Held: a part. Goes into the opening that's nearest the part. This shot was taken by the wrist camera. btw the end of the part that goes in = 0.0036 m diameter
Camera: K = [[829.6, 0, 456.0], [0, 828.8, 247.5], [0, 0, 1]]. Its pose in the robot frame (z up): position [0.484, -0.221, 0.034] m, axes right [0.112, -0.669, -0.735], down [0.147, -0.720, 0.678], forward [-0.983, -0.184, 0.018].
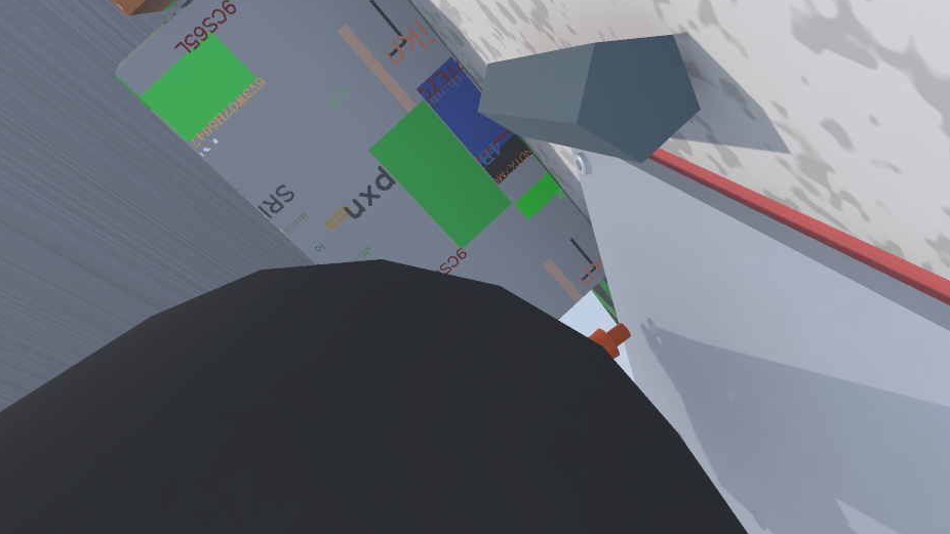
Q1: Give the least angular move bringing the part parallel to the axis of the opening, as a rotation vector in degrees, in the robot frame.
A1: [-9, -5, 3]

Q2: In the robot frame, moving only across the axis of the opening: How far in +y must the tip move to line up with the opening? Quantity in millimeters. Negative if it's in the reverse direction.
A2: 0

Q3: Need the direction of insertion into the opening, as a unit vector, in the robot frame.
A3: [-0.10, -0.35, -0.93]

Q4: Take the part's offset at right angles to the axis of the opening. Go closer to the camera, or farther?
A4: Closer.

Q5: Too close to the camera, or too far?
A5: Too far.

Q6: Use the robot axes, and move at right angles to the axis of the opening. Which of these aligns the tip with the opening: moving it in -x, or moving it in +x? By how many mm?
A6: 7 mm +x

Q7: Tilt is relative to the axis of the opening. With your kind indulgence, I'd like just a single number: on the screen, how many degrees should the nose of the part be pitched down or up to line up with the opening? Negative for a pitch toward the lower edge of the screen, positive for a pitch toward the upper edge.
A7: -10.6°

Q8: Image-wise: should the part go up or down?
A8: Down
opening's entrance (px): [652, 327]
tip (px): [625, 329]
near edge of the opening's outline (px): [655, 326]
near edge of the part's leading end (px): [627, 328]
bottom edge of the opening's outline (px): [657, 337]
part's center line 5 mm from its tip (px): [606, 343]
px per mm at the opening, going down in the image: 5.2
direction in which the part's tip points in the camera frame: [0.81, -0.55, 0.21]
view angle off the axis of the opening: 71.8°
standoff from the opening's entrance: 3 mm
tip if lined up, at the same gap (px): [637, 334]
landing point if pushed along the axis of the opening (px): [639, 323]
